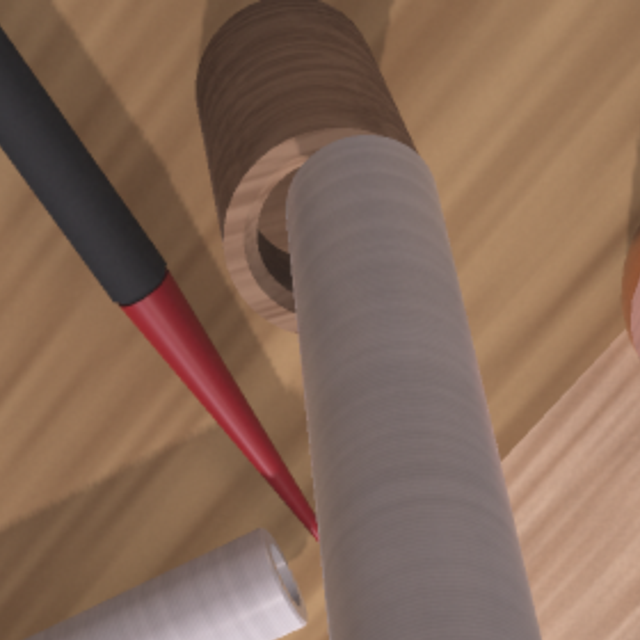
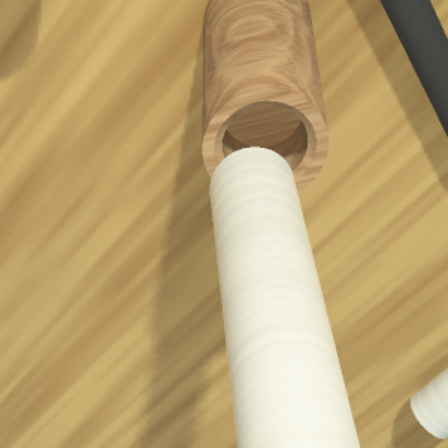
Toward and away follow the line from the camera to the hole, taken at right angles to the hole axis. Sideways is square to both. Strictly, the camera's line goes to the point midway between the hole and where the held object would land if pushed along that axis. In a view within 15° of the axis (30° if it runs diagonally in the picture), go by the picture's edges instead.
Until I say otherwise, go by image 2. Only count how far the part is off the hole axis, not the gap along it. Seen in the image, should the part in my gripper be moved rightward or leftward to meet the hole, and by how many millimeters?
Rightward, 2.9 mm

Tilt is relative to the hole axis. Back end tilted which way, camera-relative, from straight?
Toward the camera.

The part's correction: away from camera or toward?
Toward the camera.

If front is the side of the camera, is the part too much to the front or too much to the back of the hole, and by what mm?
Too much to the back, 4.8 mm.

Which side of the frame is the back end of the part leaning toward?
Right

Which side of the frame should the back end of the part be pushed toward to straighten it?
Left
